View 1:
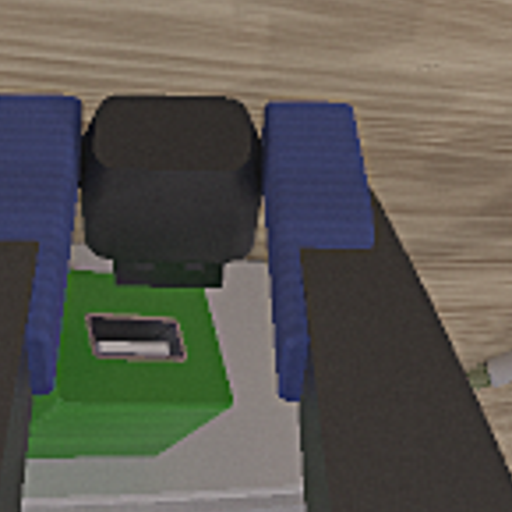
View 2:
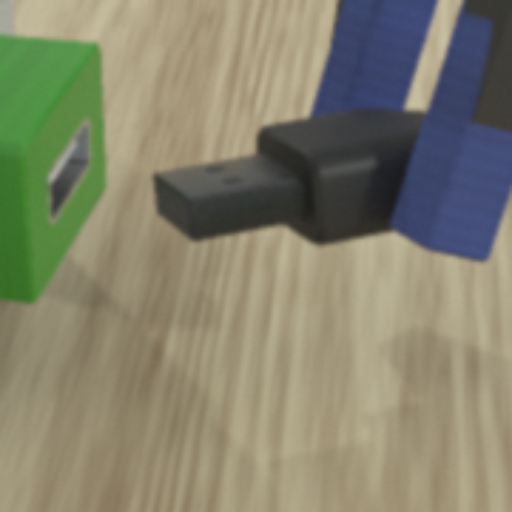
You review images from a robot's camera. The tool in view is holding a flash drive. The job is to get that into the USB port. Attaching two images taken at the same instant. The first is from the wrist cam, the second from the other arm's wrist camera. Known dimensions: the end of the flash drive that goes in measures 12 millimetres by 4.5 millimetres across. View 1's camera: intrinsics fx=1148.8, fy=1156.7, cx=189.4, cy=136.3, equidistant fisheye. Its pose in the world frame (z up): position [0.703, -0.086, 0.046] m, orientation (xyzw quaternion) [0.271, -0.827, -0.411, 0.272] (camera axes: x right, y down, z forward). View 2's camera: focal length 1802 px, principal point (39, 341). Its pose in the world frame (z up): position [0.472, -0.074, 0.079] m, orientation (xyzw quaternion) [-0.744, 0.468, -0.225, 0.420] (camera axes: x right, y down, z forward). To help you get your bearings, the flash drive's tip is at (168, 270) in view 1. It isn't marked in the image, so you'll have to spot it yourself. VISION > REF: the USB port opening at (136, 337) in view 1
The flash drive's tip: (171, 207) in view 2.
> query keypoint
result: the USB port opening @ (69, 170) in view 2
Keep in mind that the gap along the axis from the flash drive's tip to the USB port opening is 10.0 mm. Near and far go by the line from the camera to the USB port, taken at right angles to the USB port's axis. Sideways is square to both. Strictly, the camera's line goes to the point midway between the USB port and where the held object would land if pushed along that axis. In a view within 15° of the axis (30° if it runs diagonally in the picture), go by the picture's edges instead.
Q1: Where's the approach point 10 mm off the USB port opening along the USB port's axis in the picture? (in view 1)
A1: (183, 299)
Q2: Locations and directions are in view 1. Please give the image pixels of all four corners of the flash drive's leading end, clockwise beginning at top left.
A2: (116, 250), (222, 253), (222, 289), (114, 287)
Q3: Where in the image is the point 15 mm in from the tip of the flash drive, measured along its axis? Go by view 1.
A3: (170, 206)
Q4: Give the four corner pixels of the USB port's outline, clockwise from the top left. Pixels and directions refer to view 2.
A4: (86, 121), (88, 163), (51, 221), (48, 177)
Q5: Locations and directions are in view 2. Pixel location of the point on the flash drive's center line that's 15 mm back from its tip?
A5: (313, 180)
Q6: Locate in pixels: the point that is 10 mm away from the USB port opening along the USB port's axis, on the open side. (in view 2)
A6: (167, 180)
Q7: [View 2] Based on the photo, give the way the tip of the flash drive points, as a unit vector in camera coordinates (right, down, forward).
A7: [-0.97, 0.19, -0.18]
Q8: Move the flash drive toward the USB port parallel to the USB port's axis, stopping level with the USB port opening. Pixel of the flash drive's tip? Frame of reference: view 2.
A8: (74, 196)
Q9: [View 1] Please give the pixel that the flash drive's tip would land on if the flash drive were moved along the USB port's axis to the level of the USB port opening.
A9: (122, 309)
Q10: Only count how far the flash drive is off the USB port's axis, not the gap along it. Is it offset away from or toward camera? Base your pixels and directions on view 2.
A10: Away
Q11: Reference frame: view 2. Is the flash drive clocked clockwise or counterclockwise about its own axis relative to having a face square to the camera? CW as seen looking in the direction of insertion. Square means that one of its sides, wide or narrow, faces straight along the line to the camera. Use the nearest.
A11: Counterclockwise
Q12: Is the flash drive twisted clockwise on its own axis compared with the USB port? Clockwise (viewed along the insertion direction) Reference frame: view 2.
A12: Yes
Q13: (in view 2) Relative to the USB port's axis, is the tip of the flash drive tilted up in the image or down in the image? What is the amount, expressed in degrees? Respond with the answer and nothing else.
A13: 16° down
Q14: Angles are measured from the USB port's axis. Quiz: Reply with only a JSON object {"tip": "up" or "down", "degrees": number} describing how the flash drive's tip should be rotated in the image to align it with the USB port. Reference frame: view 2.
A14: {"tip": "up", "degrees": 16}
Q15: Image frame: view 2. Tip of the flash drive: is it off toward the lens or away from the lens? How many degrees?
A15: Toward the lens, 29°
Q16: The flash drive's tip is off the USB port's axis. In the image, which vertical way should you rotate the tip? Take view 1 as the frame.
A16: Up
